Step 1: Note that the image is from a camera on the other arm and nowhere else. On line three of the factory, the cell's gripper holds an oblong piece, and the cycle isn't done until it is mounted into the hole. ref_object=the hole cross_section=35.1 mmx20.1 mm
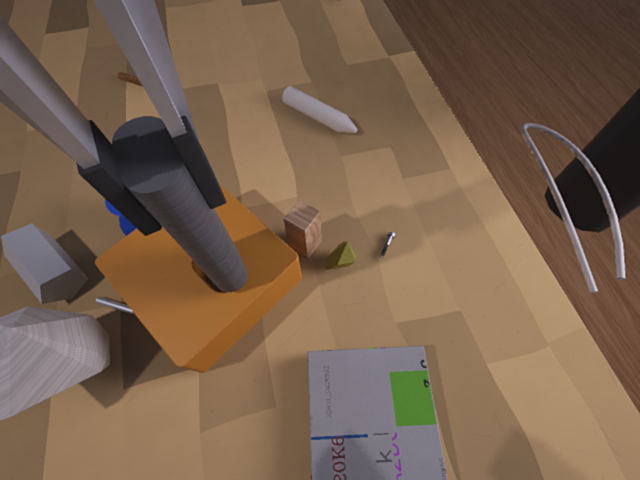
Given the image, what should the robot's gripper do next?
Twist the oblong piece 20° counterclockwise, as seen from its rear end. Shift the oblong piece 8 mm left and 1 mm up in the image. Then slide it straight in.

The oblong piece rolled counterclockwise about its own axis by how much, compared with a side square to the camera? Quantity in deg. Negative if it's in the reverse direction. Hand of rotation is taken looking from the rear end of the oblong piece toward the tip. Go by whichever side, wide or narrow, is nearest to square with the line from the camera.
-11
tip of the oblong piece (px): (227, 266)
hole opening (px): (216, 268)
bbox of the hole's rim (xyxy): [192, 245, 241, 292]
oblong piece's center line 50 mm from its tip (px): (198, 225)
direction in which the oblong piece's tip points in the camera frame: [0.01, 0.45, 0.89]
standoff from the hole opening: 5 mm
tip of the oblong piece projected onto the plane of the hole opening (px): (229, 269)
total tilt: 0°
